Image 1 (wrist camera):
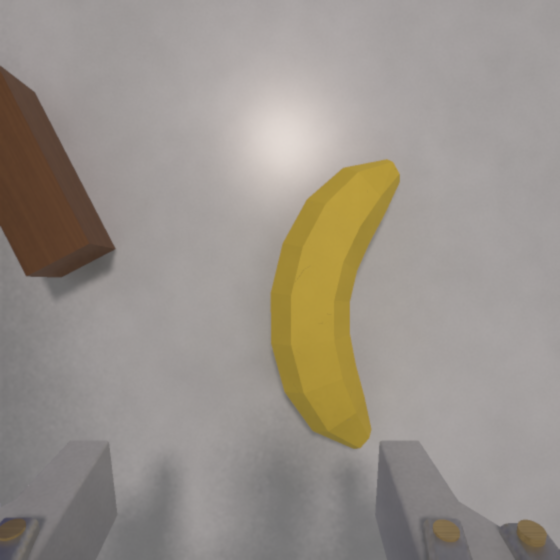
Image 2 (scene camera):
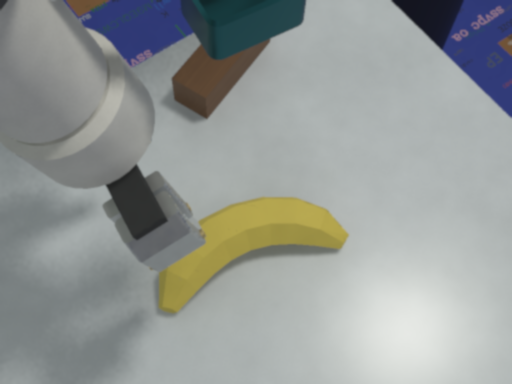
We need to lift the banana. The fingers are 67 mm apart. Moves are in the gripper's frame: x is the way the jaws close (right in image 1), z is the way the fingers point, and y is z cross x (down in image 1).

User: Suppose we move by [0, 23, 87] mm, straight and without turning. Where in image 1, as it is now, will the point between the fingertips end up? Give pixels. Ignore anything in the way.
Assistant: [262, 392]

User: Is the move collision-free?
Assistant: No.
